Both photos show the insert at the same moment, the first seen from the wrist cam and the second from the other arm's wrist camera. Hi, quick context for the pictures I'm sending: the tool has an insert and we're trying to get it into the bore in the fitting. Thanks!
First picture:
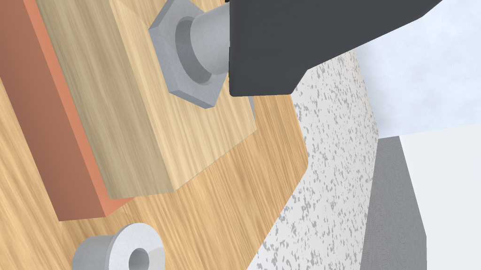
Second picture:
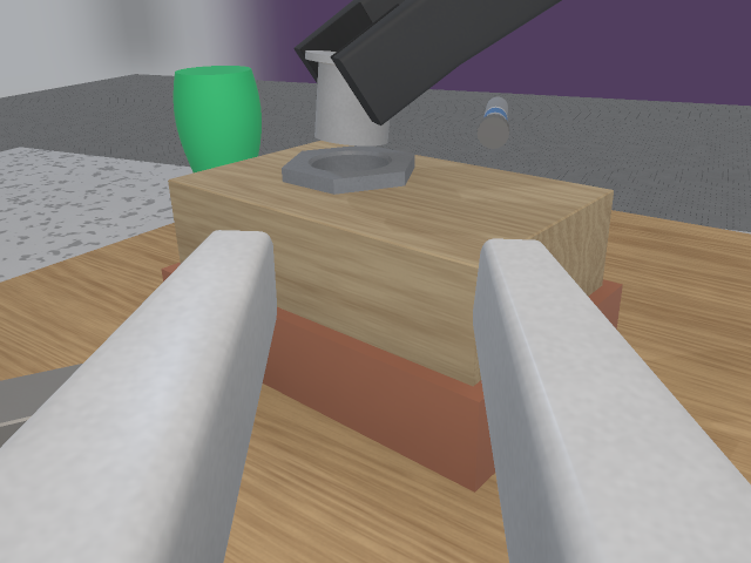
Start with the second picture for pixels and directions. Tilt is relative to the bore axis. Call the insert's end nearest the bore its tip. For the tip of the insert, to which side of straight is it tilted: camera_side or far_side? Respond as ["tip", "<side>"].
["tip", "camera_side"]
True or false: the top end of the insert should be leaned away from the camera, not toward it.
False
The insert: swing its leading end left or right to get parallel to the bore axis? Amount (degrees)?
6 degrees right
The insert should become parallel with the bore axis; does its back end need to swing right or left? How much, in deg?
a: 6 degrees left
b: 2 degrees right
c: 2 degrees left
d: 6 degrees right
a
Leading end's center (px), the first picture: x=211, y=44
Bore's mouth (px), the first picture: x=197, y=51
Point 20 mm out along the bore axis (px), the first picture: x=246, y=35
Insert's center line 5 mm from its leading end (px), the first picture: x=222, y=40
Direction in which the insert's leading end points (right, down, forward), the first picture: [-0.80, 0.17, 0.58]
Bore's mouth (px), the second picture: x=350, y=160
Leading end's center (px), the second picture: x=351, y=138
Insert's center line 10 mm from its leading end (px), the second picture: x=353, y=104
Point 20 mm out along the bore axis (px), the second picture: x=347, y=91
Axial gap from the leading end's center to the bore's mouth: 6.5 mm
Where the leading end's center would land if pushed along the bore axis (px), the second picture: x=352, y=160
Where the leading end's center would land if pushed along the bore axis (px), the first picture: x=196, y=49
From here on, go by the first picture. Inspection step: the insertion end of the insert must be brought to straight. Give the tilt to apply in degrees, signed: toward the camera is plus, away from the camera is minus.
6°
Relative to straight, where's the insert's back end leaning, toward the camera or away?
It's leaning toward the camera.
